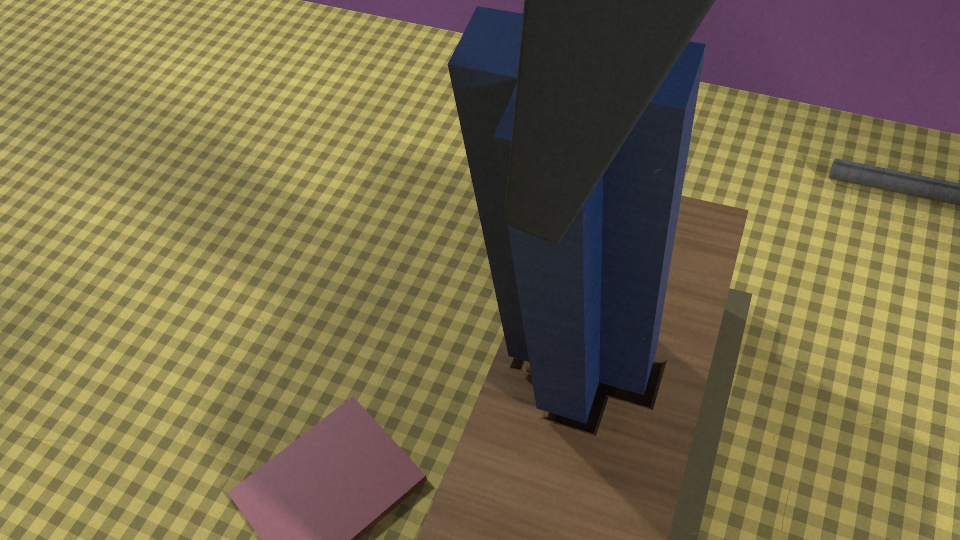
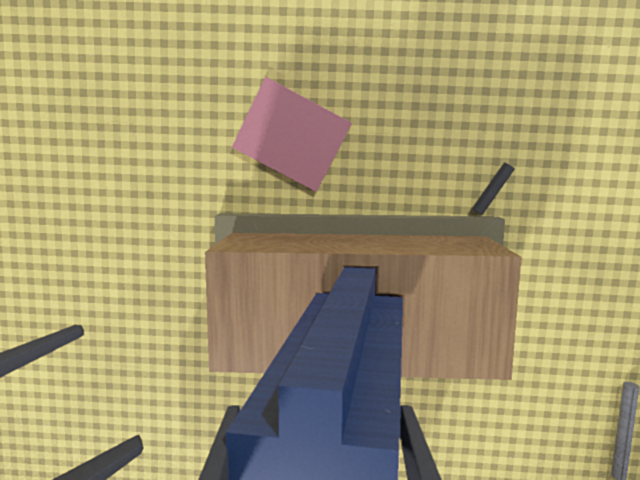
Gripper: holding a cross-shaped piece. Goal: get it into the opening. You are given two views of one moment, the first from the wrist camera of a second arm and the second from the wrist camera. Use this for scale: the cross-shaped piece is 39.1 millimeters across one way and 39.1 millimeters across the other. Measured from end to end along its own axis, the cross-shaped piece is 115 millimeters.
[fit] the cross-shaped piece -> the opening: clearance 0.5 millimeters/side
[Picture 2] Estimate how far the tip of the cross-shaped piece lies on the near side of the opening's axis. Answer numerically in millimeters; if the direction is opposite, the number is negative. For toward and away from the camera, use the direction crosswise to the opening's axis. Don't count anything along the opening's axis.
1.8
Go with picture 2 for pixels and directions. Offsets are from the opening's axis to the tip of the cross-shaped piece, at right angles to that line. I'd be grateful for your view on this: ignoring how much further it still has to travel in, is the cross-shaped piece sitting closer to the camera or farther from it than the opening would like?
closer
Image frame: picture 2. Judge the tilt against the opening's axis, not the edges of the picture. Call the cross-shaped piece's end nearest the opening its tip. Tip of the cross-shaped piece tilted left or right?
Right
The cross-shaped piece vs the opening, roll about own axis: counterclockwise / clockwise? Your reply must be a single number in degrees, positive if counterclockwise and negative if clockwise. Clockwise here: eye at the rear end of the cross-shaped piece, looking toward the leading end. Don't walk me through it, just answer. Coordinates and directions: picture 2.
0
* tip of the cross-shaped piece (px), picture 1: (581, 353)
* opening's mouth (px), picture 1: (587, 364)
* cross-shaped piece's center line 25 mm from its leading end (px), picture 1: (580, 312)
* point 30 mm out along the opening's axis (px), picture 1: (591, 304)
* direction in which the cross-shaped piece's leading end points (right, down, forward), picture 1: [0.12, 0.51, 0.85]
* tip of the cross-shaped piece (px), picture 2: (358, 310)
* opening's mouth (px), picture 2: (359, 309)
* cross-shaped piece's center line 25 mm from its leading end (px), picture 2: (352, 329)
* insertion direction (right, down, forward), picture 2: [0.05, -0.17, 0.98]
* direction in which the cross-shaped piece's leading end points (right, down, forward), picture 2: [0.17, -0.17, 0.97]
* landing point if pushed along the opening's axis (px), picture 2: (358, 306)
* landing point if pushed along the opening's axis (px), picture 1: (581, 364)
